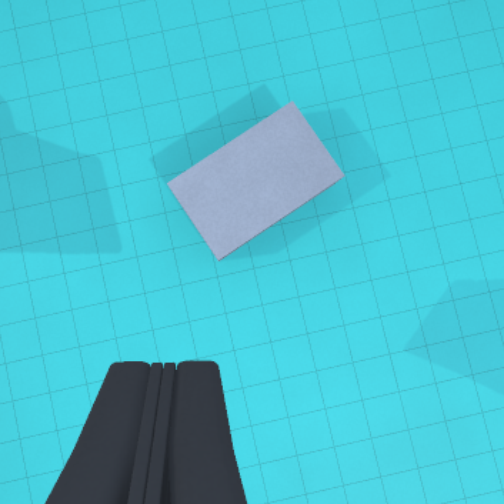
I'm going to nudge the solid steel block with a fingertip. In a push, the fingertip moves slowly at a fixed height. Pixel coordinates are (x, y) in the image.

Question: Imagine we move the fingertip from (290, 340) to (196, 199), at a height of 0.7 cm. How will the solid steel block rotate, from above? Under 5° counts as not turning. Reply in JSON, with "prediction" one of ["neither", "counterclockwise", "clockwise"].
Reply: {"prediction": "clockwise"}
